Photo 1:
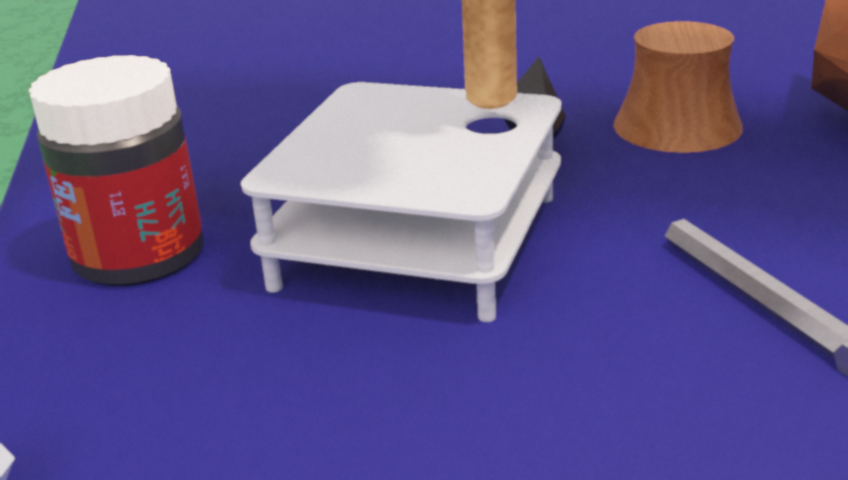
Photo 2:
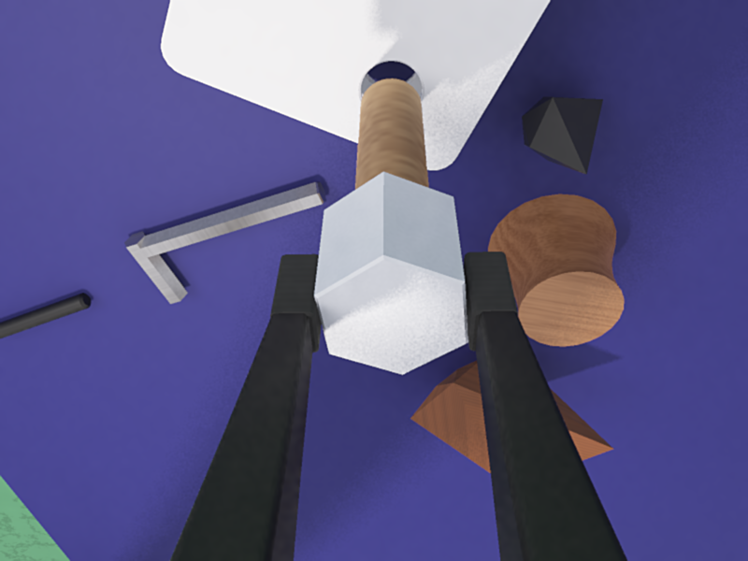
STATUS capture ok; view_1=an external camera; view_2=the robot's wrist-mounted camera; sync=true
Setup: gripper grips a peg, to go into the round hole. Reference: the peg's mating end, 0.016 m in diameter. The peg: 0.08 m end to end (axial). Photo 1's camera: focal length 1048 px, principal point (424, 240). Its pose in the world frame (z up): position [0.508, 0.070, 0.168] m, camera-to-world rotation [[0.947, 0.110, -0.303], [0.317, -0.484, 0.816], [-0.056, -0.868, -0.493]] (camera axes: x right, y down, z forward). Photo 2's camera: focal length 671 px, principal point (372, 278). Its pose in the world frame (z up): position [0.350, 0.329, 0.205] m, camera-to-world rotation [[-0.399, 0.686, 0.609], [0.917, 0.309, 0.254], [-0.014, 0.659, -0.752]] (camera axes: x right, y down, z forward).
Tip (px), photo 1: (491, 101)
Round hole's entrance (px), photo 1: (491, 123)
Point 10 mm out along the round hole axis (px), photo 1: (490, 93)
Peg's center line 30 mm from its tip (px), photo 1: (488, 7)
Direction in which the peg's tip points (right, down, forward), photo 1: [0.06, 0.87, 0.49]
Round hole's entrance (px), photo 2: (391, 91)
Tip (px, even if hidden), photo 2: (390, 104)
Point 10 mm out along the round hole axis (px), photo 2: (391, 108)
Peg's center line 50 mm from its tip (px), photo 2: (392, 217)
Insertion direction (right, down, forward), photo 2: [0.01, -0.66, 0.75]
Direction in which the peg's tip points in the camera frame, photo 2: [0.01, -0.66, 0.75]
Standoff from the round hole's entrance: 7.2 mm
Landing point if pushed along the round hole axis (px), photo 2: (390, 91)
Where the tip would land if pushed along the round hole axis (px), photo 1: (491, 123)
